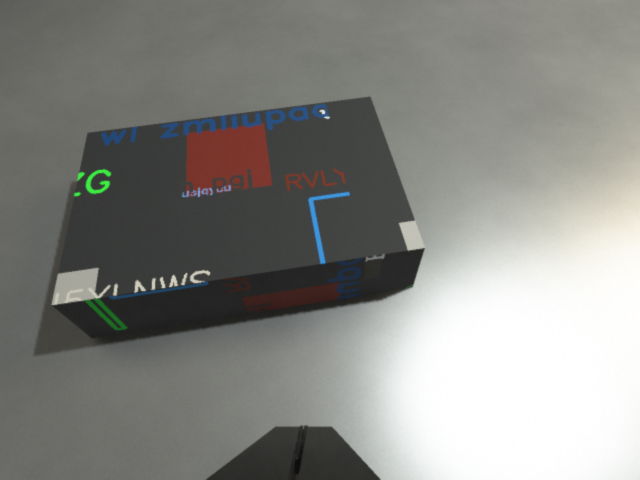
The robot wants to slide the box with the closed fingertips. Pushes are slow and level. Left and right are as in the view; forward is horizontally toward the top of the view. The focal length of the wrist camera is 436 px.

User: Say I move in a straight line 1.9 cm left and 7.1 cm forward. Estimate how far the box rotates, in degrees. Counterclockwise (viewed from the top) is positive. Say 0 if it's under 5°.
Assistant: 0

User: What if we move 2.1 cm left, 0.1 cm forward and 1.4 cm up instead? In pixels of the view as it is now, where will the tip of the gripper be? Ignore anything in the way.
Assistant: (236, 419)

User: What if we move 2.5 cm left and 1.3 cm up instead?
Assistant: (223, 424)
